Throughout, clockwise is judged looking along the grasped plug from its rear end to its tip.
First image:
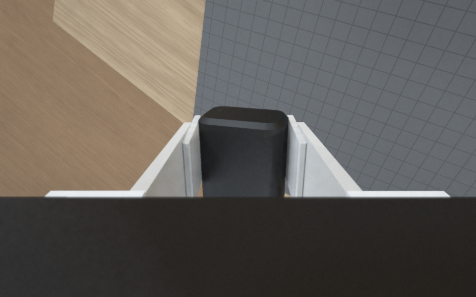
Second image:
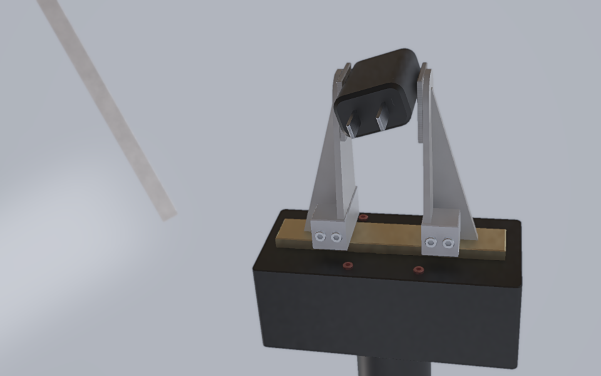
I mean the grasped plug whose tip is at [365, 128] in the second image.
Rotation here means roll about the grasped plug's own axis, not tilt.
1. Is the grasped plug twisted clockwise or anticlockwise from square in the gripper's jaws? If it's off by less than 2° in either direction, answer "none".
clockwise
